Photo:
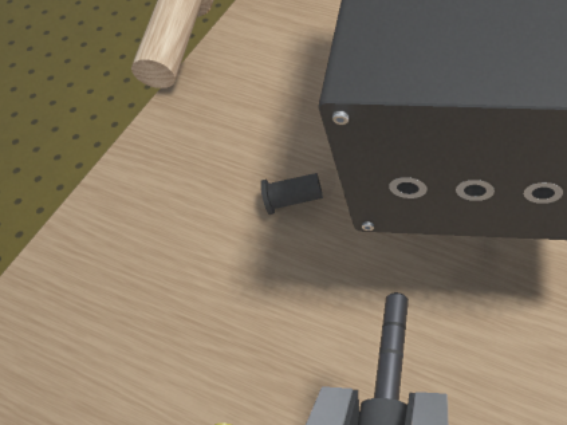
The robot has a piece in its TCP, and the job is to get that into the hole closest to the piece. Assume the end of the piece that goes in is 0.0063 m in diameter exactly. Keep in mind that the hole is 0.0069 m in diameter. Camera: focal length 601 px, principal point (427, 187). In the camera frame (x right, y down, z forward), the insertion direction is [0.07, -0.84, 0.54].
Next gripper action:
Tilt the piece's rear end 5° to the far side, pivoting on its tip. Shift the piece 2 mm to the near side. Then guide it straight in.
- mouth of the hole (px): (408, 188)
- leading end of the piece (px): (397, 296)
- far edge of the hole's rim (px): (407, 194)
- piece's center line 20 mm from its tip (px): (389, 366)
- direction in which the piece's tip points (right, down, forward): [0.07, -0.79, 0.60]
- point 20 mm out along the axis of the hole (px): (401, 247)
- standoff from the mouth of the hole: 34 mm
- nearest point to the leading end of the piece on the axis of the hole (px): (397, 292)
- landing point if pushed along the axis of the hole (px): (408, 192)
